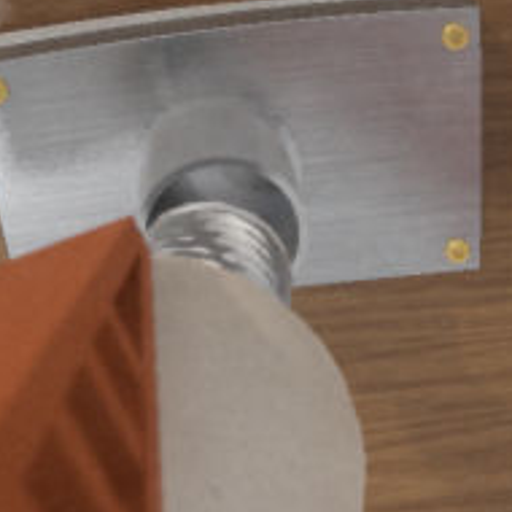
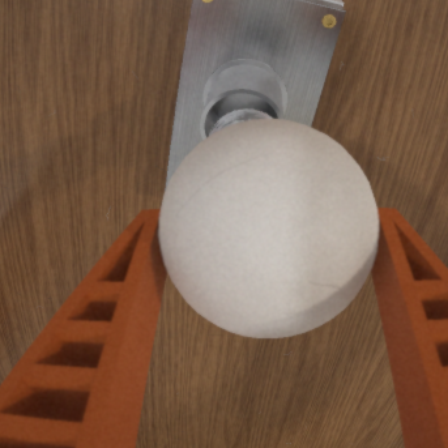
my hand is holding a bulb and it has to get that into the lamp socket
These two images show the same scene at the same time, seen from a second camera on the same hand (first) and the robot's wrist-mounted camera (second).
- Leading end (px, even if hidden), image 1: [213, 274]
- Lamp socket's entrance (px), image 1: [222, 237]
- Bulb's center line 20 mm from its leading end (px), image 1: [194, 329]
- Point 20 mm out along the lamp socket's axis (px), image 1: [228, 293]
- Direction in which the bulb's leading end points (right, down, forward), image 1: [0.18, -0.57, 0.80]
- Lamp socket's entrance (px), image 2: [242, 128]
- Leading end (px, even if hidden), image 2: [245, 144]
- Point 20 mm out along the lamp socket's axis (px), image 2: [239, 155]
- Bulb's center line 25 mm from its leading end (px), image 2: [253, 174]
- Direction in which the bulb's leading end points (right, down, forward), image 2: [-0.13, -0.52, 0.85]
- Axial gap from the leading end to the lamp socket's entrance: 16 mm
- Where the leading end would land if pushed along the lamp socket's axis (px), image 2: [247, 124]
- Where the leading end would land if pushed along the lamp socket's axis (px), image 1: [210, 231]
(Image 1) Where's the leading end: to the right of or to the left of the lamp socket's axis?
Left
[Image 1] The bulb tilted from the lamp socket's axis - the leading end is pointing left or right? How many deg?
10° right
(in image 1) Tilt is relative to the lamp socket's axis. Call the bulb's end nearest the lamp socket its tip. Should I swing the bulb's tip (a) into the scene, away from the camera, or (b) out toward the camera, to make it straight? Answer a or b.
b
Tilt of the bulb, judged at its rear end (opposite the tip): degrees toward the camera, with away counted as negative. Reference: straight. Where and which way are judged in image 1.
5°
